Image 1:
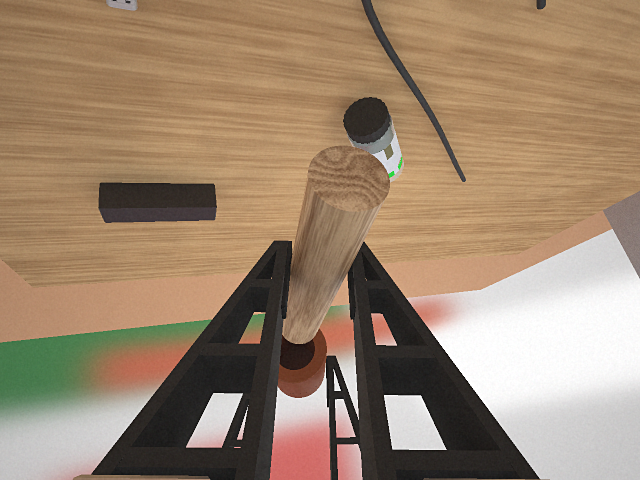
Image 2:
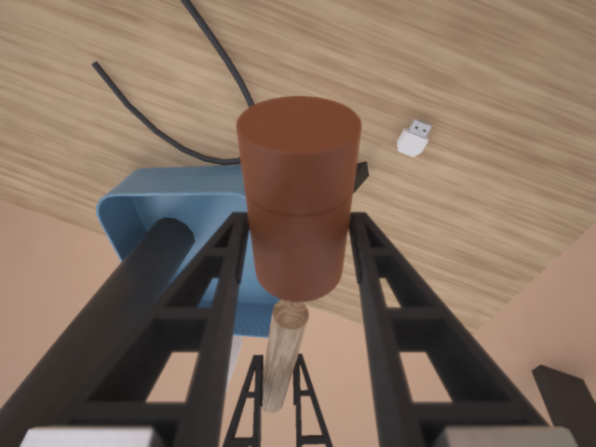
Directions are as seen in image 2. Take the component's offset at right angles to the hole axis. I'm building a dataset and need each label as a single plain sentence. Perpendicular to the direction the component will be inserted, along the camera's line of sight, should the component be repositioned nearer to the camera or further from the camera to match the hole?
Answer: It should be repositioned nearer to the camera.
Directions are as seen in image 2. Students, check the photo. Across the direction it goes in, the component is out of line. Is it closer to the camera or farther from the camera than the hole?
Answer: Farther
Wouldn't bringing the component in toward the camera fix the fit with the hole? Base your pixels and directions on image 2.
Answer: Yes
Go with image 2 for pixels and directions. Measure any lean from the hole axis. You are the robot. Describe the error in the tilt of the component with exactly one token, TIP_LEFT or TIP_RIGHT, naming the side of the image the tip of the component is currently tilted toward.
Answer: TIP_RIGHT
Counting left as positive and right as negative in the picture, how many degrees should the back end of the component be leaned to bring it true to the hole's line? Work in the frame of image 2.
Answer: -8°
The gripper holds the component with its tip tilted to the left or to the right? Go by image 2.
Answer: The tip is tilted to the right.
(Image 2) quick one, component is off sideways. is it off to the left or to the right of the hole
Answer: to the left
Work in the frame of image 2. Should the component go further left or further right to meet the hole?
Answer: right
